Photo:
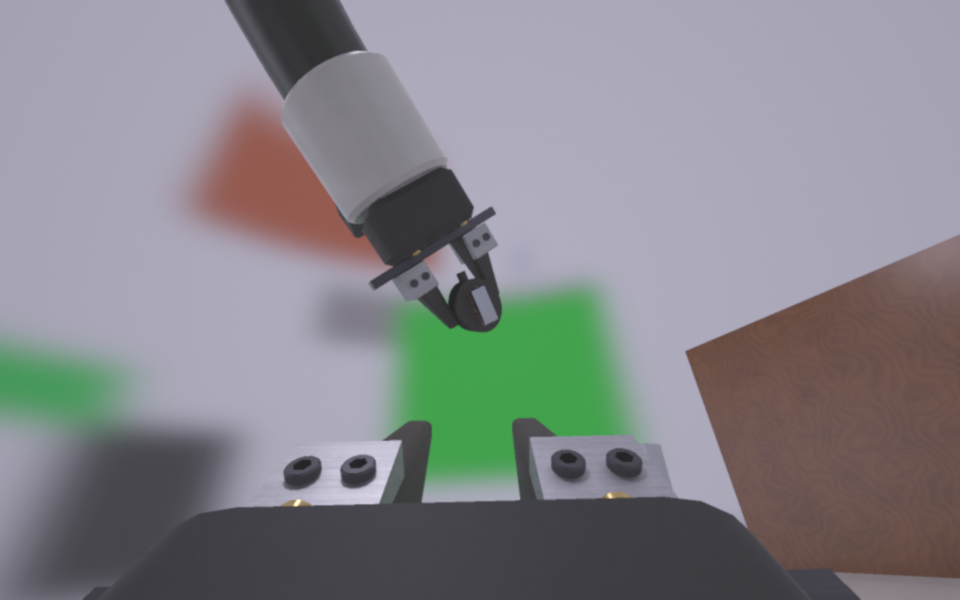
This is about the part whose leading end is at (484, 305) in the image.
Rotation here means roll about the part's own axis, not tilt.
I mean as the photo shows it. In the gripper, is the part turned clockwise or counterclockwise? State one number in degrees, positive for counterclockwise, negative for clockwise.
-9

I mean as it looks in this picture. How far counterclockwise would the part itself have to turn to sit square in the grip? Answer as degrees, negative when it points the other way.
9
